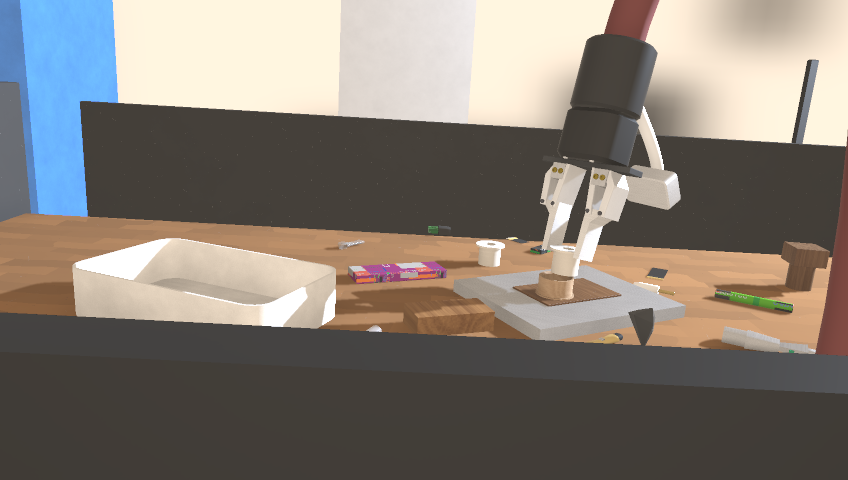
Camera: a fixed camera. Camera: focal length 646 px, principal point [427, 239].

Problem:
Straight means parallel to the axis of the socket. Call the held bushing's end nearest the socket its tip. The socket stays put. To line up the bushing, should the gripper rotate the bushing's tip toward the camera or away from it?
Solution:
Rotate the tip 4.1° away from the camera.
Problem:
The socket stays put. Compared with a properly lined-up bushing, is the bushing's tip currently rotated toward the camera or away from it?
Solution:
The tip is rotated 4.1° toward the camera.
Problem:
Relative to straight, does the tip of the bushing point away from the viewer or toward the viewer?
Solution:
toward
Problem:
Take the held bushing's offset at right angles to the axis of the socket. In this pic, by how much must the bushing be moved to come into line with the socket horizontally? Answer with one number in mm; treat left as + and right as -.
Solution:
+7.3 mm
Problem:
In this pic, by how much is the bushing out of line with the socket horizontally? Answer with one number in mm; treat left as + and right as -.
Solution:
-7.3 mm
